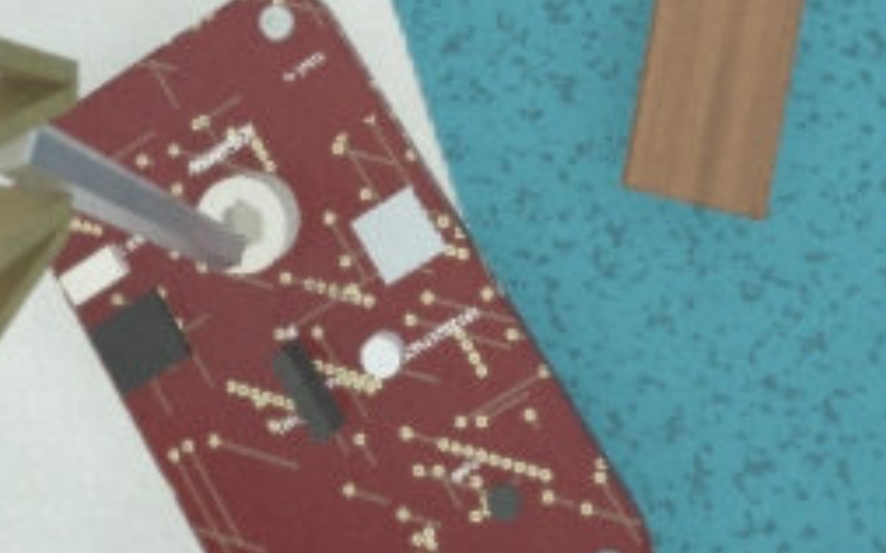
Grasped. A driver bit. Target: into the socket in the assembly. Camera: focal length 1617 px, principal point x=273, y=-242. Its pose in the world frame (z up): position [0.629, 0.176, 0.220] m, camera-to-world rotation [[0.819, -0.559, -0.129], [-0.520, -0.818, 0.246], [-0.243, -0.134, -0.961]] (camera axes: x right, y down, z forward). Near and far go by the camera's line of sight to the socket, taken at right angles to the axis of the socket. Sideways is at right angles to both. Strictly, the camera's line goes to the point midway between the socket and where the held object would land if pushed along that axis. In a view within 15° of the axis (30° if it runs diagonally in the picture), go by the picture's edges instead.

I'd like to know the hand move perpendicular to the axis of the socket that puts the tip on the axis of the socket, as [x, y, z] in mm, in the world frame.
[0.0, 1.6, 0.0]

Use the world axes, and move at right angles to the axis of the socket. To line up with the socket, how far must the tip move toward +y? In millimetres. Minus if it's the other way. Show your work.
Move toward the bottom of the picture ≈ -1.6 mm, along [-0.05, -1.00, 0.00]
Move away from the viewer ≈ 0.1 mm, along [-1.00, 0.05, 0.00]
y: -1.6 × -1.0 + 0.1 × 0.05 = 1.6 mm
Answer: 1.6

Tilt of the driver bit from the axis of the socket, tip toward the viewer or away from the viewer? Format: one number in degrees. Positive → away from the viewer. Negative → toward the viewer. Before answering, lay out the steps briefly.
Tip at x=226, y=250
50 mm back along its center line: x=96, y=185
If it were straight, that would be at x=54, y=350
The difference has a component of 101.9 px toward the viewer
At about 11.96 px/mm, that's 101.9 / 11.96 = 8.5 mm
Its back end leans asin(8.5 / 50) = 10° that way, so its tip points away from the viewer
Answer: 10

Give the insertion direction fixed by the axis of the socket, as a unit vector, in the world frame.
[0.00, 0.00, -1.00]

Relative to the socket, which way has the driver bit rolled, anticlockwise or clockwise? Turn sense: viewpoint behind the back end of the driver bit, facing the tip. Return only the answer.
clockwise

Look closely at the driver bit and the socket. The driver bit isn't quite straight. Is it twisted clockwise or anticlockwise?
clockwise

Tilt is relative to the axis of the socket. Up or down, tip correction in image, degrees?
Up 11°

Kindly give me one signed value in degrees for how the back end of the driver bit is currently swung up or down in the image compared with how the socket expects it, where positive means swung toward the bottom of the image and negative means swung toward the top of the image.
-11°

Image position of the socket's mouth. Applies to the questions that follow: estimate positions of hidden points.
x=240, y=225

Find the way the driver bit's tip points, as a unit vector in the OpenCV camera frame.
[0.18, 0.38, 0.91]

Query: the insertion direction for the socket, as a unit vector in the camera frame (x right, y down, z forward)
[0.24, 0.13, 0.96]

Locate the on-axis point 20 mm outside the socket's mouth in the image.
x=189, y=253

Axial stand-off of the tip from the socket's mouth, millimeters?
9.0 mm

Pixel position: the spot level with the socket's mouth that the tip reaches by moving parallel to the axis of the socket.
x=247, y=237
